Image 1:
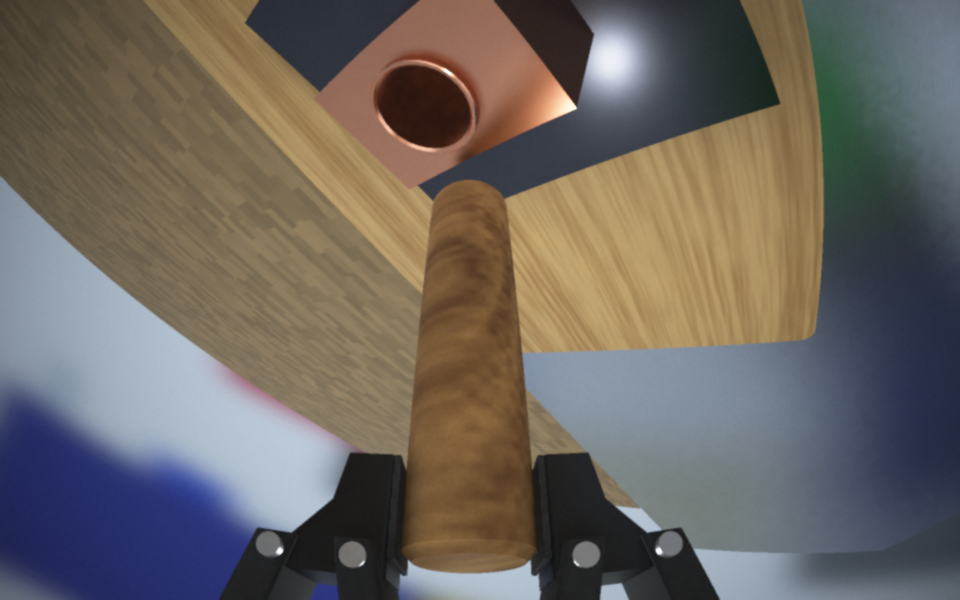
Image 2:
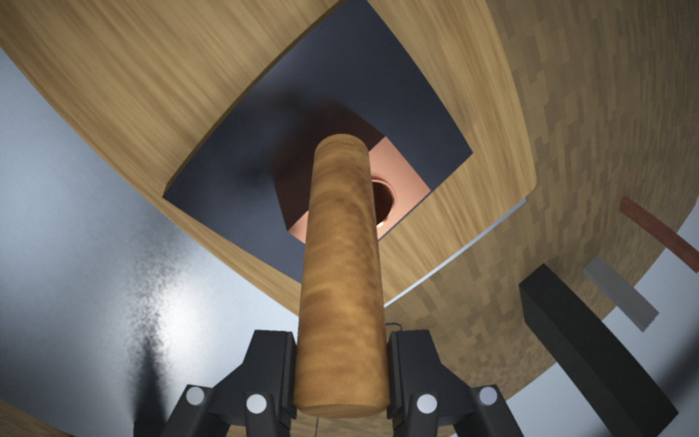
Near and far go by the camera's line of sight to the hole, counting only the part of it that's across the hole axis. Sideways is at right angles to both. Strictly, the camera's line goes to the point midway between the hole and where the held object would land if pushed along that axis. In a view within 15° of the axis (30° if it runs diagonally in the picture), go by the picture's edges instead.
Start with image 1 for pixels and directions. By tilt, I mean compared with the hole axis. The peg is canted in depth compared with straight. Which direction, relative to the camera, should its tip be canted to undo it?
Toward the camera
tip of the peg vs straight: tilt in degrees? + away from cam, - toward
+18°
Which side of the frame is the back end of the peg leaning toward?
Right
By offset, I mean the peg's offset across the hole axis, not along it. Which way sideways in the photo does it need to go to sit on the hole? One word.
left
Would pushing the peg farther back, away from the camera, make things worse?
Yes
